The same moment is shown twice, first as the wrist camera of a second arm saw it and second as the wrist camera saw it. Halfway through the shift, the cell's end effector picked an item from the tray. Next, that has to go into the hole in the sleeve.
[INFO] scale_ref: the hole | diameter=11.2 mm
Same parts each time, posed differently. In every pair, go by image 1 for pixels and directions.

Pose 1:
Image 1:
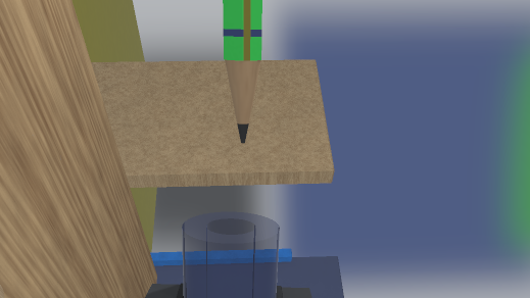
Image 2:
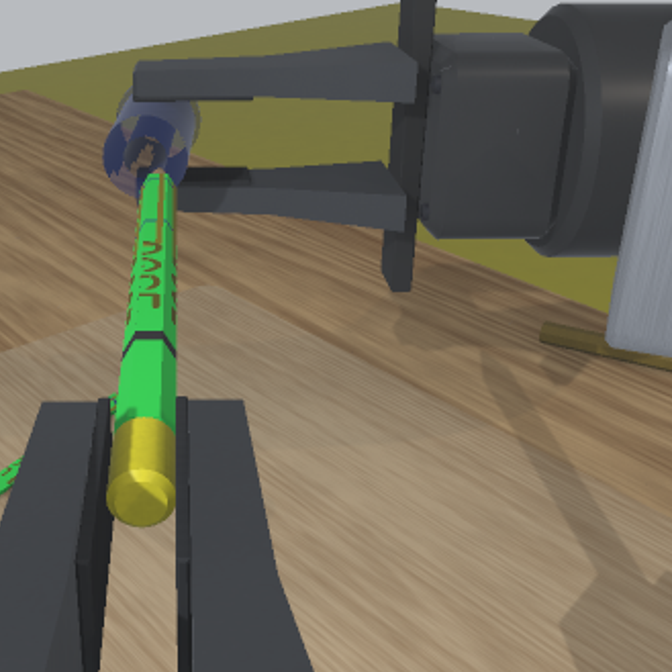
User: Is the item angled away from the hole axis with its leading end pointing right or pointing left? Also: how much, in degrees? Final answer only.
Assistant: right, 1.2°
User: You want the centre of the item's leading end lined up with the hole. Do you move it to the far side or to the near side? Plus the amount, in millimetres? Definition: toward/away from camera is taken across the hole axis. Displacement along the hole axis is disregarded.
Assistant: far side, 5 mm
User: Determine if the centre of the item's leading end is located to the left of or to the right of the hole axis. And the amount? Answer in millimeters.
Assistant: right, 2 mm
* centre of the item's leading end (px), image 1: (243, 142)
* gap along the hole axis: 20 mm

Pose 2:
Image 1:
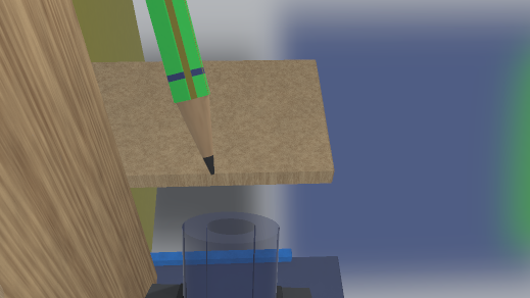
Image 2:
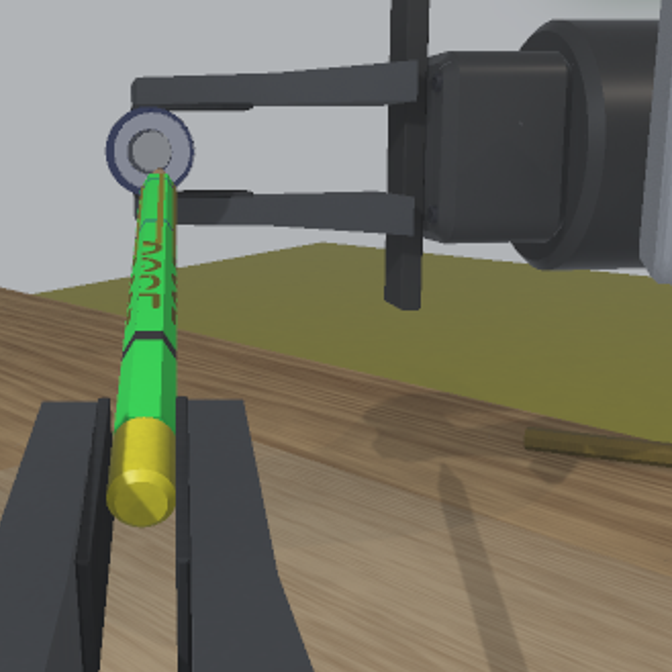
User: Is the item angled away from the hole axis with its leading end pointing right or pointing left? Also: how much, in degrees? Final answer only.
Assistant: right, 14.8°
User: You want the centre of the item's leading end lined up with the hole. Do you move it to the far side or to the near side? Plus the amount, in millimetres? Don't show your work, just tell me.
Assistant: far side, 2 mm
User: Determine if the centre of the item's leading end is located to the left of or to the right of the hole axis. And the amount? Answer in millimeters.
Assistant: left, 4 mm
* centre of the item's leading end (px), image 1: (212, 174)
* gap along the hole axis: 12 mm
